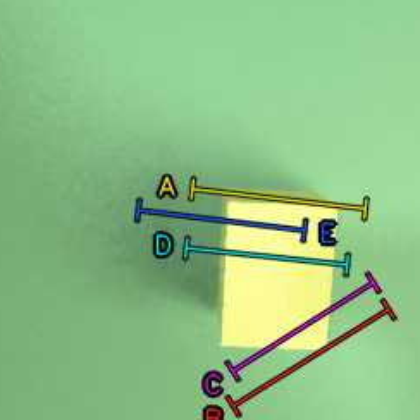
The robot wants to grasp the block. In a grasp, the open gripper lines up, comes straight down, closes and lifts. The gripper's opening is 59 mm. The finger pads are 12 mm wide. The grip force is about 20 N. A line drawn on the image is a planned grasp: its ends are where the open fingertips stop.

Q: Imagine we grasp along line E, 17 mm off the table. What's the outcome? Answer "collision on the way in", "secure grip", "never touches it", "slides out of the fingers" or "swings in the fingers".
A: collision on the way in
